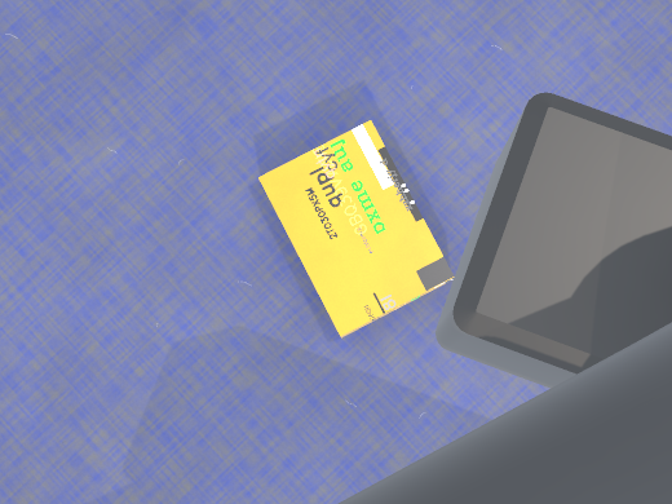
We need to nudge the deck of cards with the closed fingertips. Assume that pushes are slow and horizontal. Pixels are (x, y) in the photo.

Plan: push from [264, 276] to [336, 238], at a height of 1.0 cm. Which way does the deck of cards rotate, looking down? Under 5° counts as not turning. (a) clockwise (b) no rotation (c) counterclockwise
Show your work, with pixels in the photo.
In the photo, it goes mostly right.
The center of mass is at [356, 229].
The push's line passes through the center of mass.
Pushing right, through the center of mass, slides it with almost no turn.
Answer: b
